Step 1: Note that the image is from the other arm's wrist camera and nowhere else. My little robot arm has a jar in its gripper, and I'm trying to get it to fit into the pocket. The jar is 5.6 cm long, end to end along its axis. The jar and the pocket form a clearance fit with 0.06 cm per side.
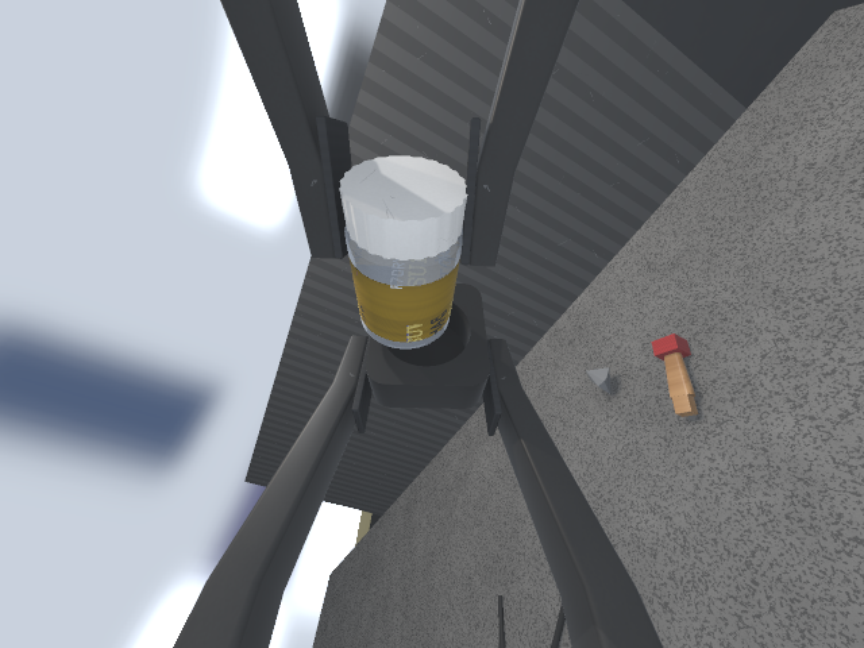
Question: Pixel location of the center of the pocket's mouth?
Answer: [426, 327]
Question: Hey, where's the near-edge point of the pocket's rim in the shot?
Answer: [428, 366]
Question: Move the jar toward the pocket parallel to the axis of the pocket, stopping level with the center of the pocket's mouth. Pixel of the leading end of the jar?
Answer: [406, 322]
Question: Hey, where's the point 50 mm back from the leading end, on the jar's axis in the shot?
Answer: [405, 203]
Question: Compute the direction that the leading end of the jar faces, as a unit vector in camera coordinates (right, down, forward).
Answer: [-0.06, 0.61, 0.79]
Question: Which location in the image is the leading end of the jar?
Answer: [405, 315]
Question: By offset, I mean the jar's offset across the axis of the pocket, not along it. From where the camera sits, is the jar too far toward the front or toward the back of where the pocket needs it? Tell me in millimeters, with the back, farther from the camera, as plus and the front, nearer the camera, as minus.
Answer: +3.3 mm
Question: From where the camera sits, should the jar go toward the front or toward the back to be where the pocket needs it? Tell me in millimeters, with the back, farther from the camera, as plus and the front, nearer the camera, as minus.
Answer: -3.3 mm
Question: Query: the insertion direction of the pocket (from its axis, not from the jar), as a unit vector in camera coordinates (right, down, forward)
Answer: [-0.02, 0.62, 0.79]
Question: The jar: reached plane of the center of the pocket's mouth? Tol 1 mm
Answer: No
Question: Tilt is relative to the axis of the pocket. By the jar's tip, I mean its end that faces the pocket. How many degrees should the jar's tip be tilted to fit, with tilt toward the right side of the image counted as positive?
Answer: 2°
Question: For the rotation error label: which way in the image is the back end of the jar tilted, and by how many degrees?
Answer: Right, 2°
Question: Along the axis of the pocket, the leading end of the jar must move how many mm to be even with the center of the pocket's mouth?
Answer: 4.7 mm
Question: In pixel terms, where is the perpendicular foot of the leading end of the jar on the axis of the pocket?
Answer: [426, 320]
